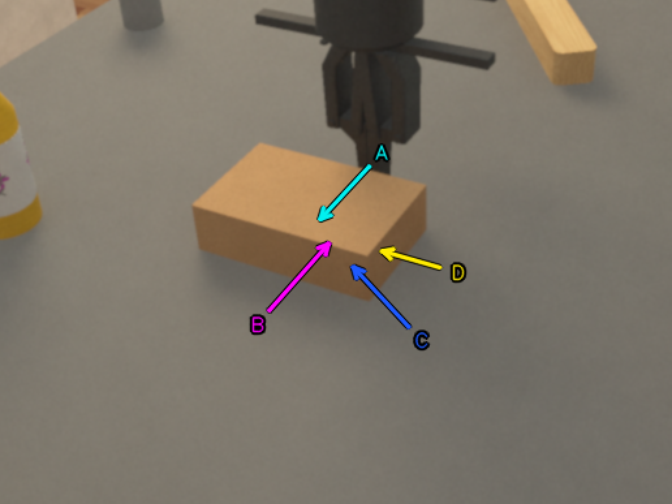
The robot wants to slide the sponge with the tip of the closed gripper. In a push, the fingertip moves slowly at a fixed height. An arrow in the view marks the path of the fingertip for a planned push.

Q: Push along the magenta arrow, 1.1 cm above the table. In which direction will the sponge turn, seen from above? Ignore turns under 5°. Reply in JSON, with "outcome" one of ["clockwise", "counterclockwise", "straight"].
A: {"outcome": "counterclockwise"}
